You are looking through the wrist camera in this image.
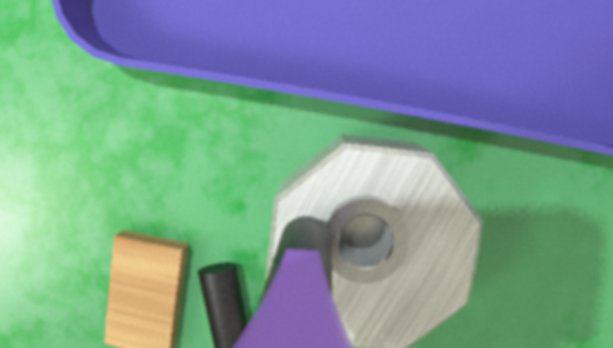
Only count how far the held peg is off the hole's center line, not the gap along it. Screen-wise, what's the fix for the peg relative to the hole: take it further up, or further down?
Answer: Take it further down on the screen.

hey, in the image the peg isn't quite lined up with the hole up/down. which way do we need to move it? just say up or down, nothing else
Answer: down

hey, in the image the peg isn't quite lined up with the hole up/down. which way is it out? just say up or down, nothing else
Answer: up

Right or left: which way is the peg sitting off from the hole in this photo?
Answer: left

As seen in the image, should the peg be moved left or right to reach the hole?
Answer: Right

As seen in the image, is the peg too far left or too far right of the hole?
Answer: Too far left
